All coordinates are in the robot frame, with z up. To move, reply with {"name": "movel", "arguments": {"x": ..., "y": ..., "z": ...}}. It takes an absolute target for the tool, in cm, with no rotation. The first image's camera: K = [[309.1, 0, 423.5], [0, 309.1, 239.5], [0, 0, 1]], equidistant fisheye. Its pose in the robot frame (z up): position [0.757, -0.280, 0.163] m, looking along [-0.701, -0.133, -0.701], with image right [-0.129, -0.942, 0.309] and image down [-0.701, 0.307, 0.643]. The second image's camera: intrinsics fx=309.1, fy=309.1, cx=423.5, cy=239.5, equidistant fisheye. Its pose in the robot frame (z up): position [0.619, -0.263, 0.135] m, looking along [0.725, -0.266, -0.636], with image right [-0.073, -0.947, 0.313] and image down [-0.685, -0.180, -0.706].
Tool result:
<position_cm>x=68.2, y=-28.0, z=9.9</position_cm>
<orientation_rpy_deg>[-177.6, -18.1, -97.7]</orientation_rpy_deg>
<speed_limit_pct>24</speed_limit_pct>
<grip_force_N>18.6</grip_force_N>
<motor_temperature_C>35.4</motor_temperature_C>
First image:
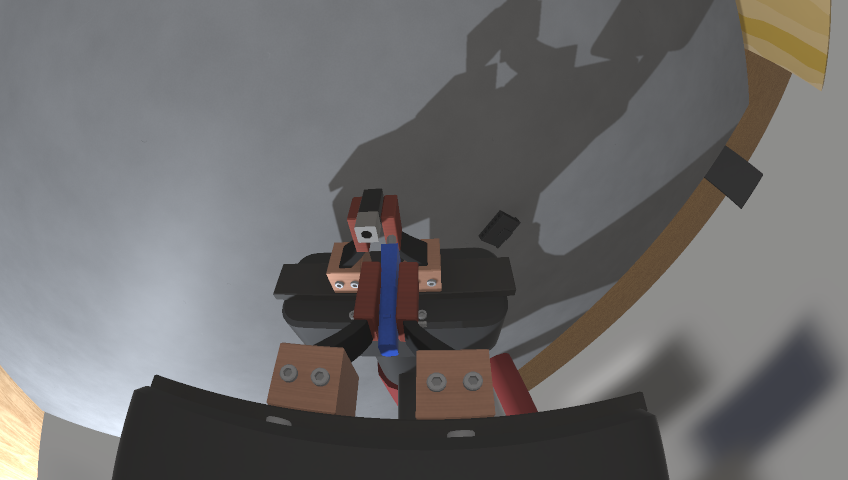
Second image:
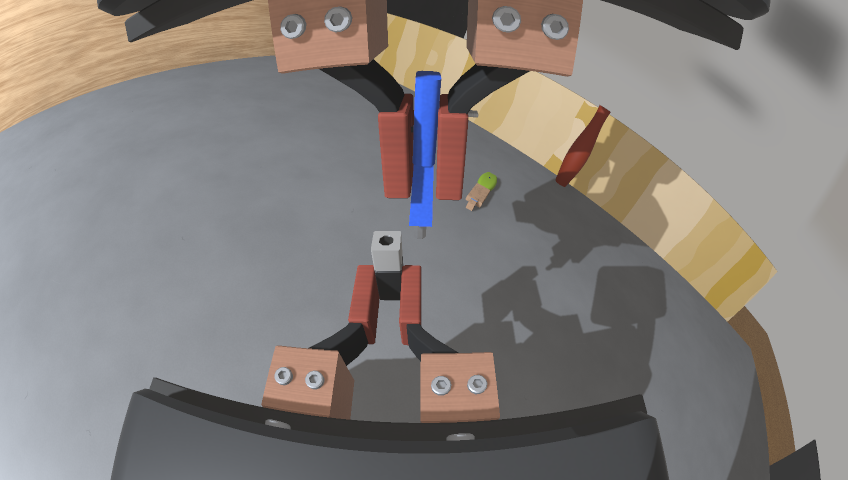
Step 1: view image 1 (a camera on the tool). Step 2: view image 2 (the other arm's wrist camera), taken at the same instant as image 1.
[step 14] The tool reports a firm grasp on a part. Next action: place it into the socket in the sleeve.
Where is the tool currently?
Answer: x=68.2, y=-28.0, z=9.9
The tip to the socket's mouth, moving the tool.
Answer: {"name": "movel", "arguments": {"x": 68.3, "y": -27.2, "z": 9.4}}
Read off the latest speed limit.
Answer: 24%
